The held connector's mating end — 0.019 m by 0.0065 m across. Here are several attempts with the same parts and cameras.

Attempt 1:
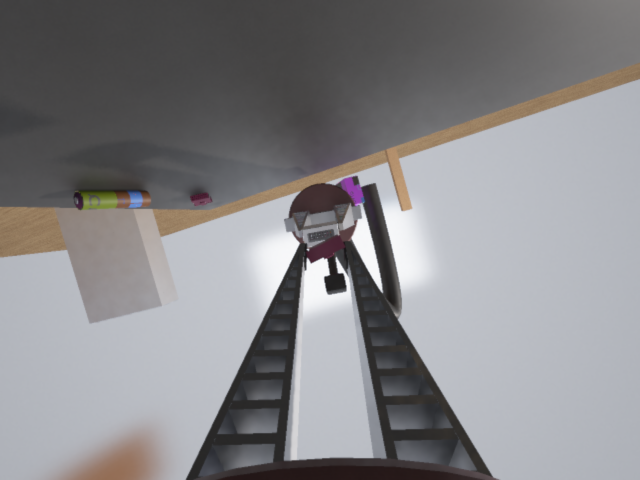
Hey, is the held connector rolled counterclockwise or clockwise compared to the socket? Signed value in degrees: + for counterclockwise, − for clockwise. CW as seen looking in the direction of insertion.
16.6
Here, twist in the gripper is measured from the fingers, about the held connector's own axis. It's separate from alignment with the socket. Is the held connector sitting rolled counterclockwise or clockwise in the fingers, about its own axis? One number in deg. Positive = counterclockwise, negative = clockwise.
24.1

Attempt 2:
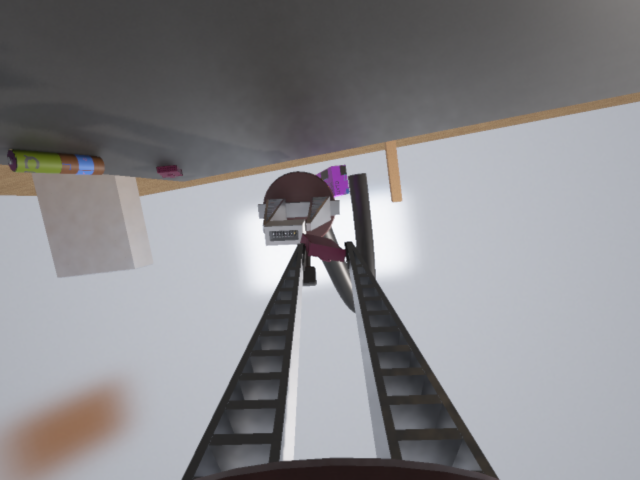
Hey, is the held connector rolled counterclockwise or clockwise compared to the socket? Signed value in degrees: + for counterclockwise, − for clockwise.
-17.2
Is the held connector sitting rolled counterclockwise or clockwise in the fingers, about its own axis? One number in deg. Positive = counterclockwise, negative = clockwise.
-17.4

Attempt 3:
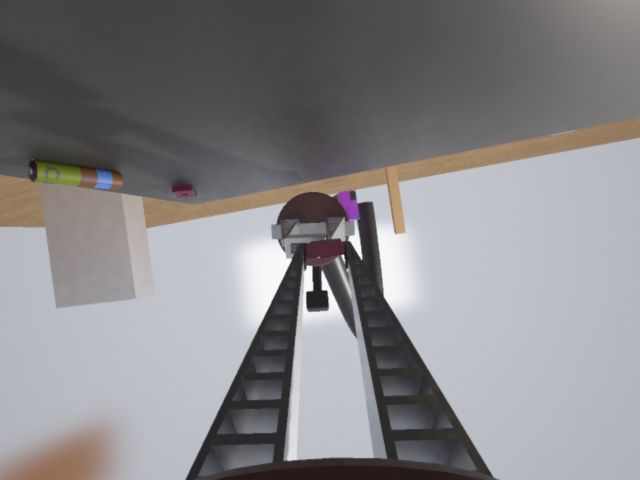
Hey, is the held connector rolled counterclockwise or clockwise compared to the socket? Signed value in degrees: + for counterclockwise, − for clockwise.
3.8
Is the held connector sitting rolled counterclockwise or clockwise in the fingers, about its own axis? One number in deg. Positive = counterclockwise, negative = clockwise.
3.8

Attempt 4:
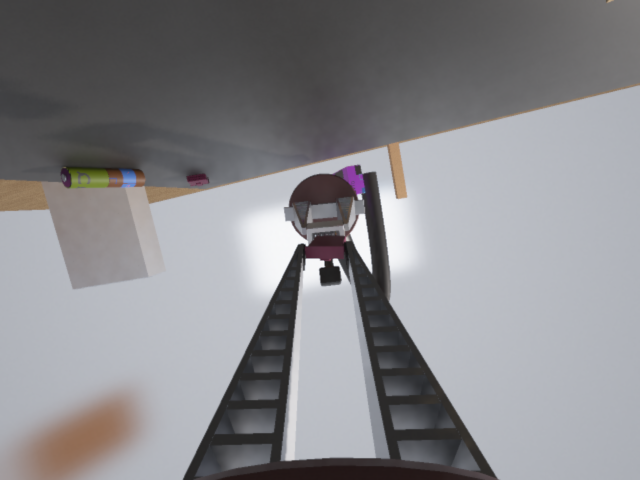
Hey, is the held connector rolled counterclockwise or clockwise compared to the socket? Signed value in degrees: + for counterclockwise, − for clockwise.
-2.8
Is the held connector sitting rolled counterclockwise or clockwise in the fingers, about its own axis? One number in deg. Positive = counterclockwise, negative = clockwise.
0.0

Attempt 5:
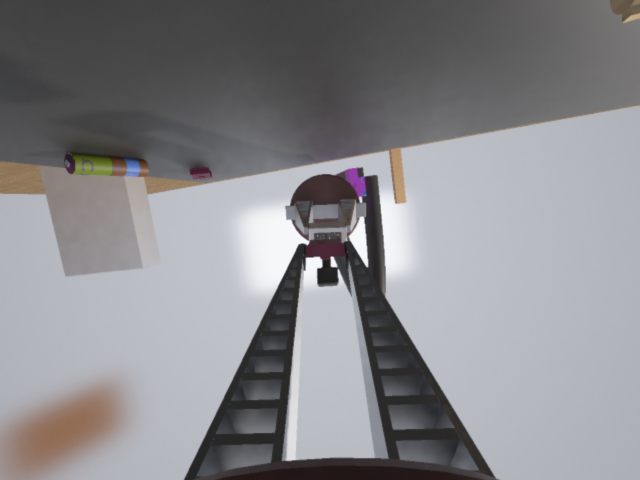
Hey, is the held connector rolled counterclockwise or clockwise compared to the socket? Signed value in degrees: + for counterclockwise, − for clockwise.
0.4
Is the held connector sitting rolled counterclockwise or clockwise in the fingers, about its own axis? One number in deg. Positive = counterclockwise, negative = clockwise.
0.0

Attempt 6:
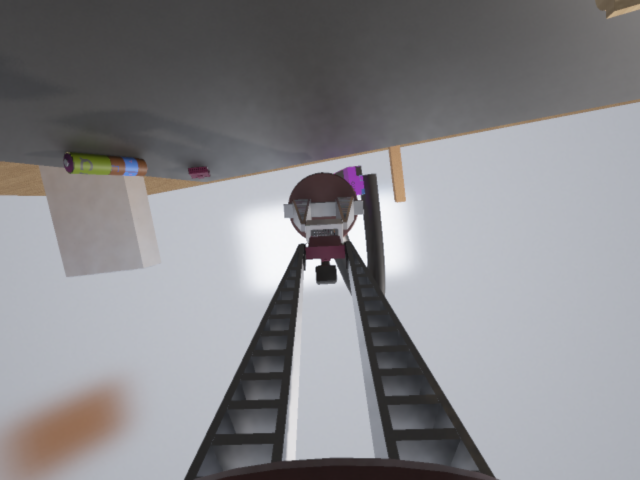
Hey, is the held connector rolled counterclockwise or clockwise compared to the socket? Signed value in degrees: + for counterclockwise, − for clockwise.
0.0
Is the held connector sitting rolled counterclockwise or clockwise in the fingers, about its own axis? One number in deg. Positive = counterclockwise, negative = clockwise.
0.0

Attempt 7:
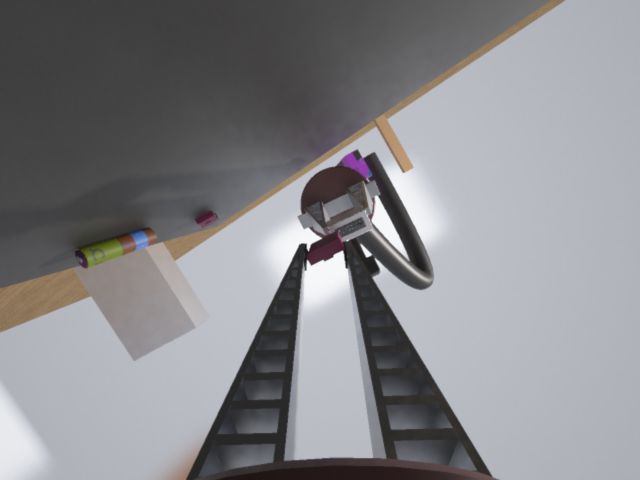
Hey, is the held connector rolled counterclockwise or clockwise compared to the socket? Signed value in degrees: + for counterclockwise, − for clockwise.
1.9
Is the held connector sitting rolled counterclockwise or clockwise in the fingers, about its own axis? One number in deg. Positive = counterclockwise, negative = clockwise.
24.4

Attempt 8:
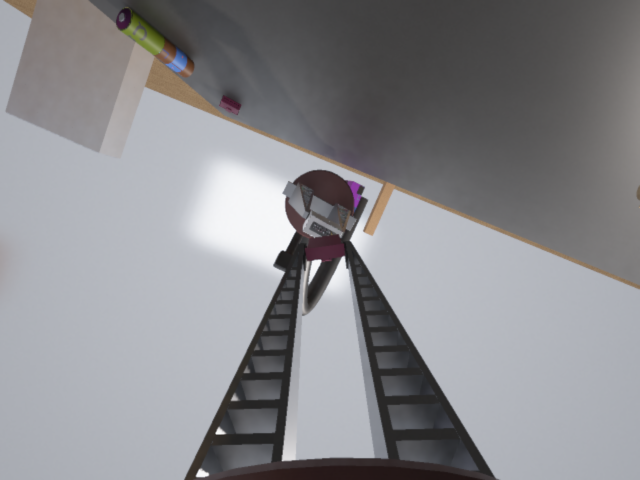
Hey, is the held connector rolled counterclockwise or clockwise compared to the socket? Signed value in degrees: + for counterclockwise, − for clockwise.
37.2
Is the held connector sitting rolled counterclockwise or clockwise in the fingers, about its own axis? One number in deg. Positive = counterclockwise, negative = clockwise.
5.4
